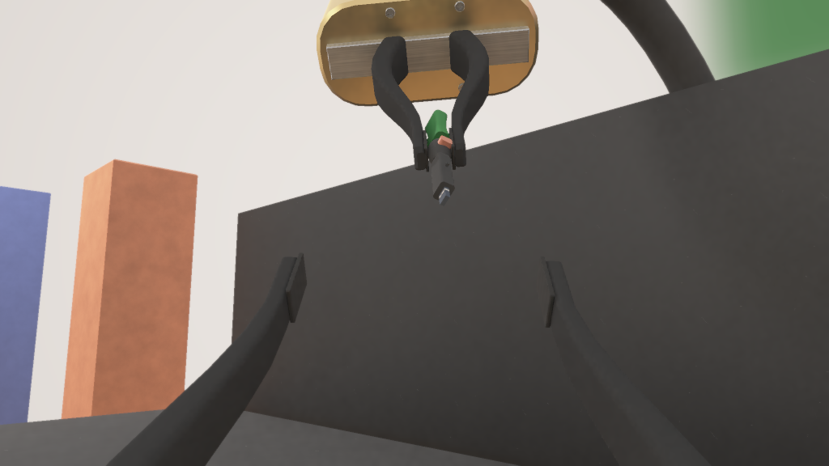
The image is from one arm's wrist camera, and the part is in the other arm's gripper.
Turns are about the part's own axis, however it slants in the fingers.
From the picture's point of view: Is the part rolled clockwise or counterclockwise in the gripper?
Clockwise
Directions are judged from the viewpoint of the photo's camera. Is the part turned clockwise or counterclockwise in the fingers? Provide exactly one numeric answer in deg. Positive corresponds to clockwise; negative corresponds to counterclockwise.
32
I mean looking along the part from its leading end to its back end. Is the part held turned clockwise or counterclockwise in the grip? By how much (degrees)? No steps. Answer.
Clockwise, 32°
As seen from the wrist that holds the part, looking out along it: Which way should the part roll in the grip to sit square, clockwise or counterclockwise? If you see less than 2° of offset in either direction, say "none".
Clockwise
